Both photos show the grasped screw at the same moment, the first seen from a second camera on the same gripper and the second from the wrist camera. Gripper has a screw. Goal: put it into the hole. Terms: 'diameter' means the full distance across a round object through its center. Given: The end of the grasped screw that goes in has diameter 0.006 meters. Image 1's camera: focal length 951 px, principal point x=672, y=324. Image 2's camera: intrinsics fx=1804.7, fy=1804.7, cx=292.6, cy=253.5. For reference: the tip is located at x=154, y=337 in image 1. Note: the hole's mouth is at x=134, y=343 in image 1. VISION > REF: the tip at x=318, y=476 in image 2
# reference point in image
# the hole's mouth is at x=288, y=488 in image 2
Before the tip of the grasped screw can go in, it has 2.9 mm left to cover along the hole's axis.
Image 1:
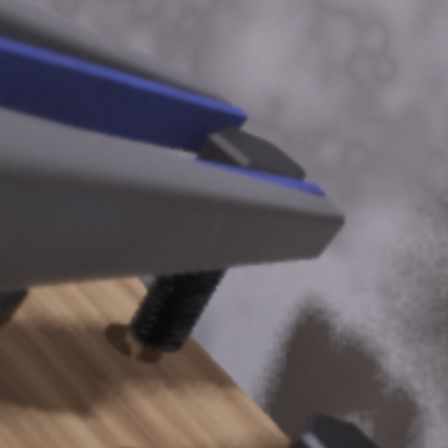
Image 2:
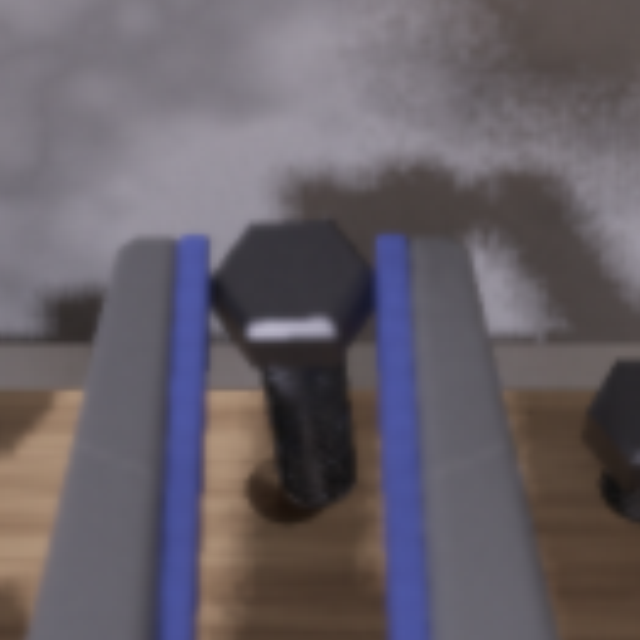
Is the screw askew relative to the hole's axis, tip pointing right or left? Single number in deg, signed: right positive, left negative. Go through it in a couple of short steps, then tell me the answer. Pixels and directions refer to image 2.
Tip at x=318, y=476
20 mm back along its center line: x=296, y=314
If it were straight, that would be at x=321, y=298
The difference has a component of 25.5 px left
At about 15.2 px/mm, that's 25.5 / 15.2 = 1.7 mm
Its rear end leans asin(1.7 / 20) = 5° that way, so its tip points right
Final answer: 5

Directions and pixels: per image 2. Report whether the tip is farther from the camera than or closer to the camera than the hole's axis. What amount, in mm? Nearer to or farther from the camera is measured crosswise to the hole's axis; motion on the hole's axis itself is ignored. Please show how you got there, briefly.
Image 2: tip at x=318, y=476, hole at x=288, y=488
Image 1: tip at x=154, y=337, hole at x=134, y=343
Let g be the gap along the axis, d the offset away from image 2's camera, and s the offset to the right in image 2
s ≈ 2.2 mm
In image 2 it looks 0.9 mm out along the axis: 0.57 g + 0.82 d - 0.01 s = 0.9
In image 1 it looks 1.6 mm out along the axis: 0.87 g + 0.4 d - 0.27 s = 1.6
Solving: g = 2.9 mm, d = -0.9 mm
Final answer: 0.9 mm closer

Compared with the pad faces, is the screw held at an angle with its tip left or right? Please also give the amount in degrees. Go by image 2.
5° right

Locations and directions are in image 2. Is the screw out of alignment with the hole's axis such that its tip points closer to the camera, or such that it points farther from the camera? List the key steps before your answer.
Tip at x=318, y=476
20 mm back along its center line: x=296, y=314
If it were straight, that would be at x=321, y=298
The difference has a component of 14.4 px closer to the camera
At about 11.51 px/mm, that's 14.4 / 11.51 = 1.3 mm
Its rear end leans asin(1.3 / 20) = 4° that way, so its tip points farther from the camera
Final answer: farther
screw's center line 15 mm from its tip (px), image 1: x=218, y=226
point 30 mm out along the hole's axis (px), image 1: x=290, y=135
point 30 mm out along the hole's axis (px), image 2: x=288, y=214
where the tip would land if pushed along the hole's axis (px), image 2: x=318, y=498
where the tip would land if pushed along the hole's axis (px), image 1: x=139, y=356
